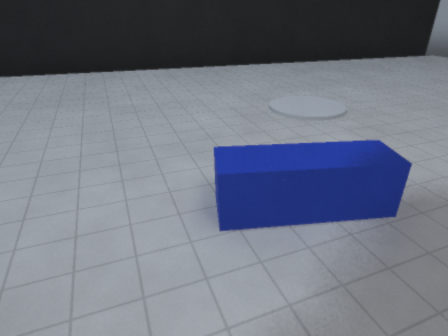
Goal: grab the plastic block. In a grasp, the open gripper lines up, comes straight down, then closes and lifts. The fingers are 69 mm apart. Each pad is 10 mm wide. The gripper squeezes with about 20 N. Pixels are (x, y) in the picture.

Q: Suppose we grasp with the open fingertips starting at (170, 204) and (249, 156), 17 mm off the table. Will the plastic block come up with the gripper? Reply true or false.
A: false
